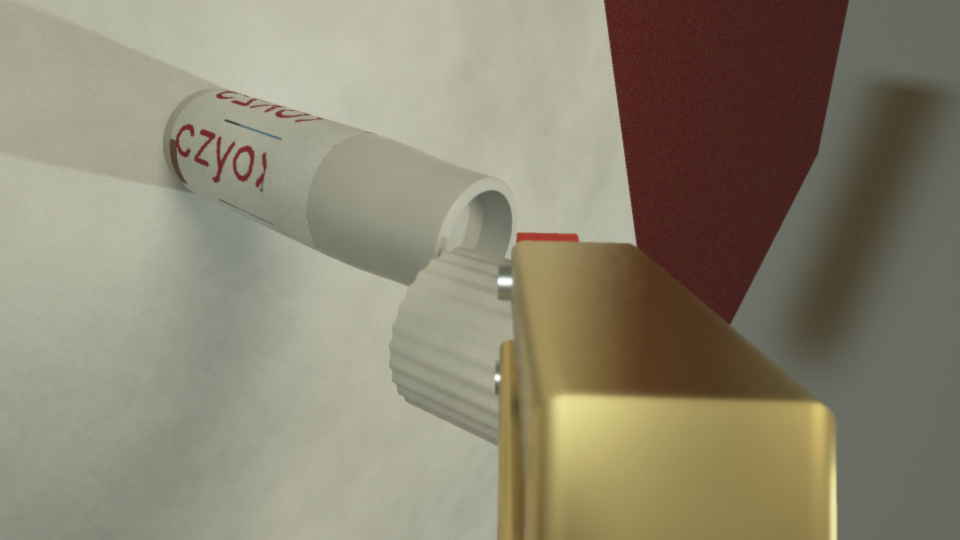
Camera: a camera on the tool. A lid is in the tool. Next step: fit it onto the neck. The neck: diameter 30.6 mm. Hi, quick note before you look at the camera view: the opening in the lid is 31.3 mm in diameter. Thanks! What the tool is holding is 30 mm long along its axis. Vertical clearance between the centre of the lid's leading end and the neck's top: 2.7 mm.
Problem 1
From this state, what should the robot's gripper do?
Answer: Swing the lid's tail end 5 deg down in the image and 3 deg farther from the camera, pivoting on its leading end. Shift the lid 19.8 mm up in the image and 2.9 mm farther from the camera. Then push it straight on.
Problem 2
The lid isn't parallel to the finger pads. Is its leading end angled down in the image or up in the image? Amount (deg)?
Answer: down, 5 deg
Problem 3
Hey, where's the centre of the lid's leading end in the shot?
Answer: (447, 327)
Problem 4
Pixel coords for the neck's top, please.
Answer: (480, 244)
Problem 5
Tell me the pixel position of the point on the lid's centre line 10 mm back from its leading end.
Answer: (484, 341)
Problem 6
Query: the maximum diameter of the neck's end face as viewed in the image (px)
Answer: 130 px
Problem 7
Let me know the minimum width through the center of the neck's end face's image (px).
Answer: 70 px
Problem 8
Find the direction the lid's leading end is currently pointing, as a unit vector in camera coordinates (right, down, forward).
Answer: [-0.80, -0.23, 0.56]
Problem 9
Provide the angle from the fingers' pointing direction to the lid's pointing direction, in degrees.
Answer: 55 deg
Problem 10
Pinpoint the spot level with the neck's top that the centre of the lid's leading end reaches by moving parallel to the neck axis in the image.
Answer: (437, 323)
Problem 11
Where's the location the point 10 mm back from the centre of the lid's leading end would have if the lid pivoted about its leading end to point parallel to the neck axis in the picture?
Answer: (483, 345)
